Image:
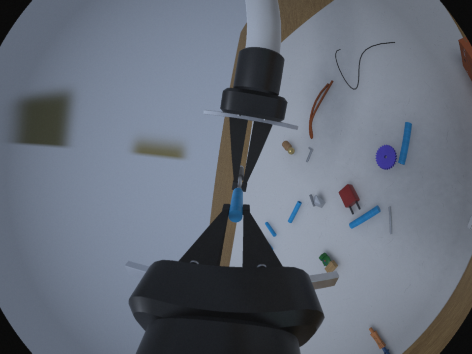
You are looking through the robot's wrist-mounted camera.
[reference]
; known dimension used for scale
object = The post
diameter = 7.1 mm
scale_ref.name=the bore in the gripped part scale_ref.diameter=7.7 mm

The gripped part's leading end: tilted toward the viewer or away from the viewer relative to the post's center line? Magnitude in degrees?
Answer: 0 degrees
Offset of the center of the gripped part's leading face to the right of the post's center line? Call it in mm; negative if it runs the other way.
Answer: -1.5
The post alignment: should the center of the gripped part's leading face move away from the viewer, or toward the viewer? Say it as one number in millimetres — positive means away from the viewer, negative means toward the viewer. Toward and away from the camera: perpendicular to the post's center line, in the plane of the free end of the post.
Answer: 0.3
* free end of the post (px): [239, 188]
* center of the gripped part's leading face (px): [237, 192]
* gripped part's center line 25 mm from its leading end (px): [237, 198]
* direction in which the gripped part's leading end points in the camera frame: [0.04, -0.25, 0.97]
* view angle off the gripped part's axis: 20 degrees
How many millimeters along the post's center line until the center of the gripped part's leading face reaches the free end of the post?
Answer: Unclear at this size: probably 0 to 19 mm. A closer look would settle it.
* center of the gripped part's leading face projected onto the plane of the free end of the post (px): [238, 188]
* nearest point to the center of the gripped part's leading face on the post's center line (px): [238, 192]
